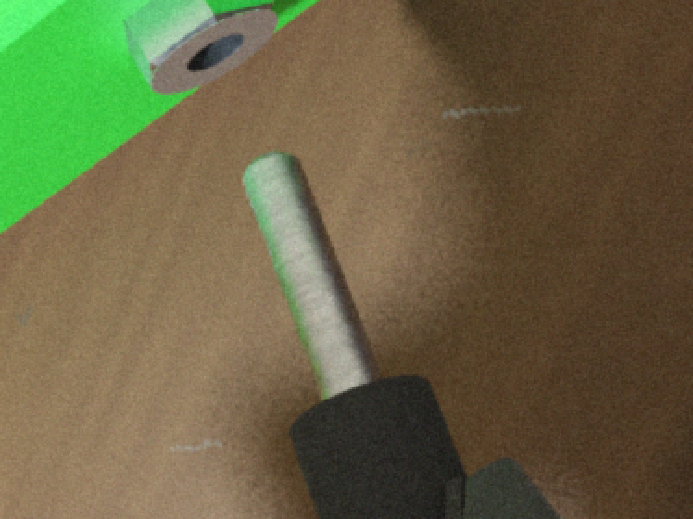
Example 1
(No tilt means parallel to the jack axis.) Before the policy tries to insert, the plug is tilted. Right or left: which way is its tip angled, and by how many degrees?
Right, 9 degrees
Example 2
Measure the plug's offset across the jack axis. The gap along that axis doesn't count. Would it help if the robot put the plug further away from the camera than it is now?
Yes
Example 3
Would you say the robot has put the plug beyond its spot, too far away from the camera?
No
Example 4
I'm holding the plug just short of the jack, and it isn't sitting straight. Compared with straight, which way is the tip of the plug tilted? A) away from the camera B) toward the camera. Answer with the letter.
A
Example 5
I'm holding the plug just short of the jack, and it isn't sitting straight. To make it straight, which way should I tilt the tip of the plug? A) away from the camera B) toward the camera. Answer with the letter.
B
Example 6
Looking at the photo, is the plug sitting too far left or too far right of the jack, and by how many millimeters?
Too far left, 0.7 mm
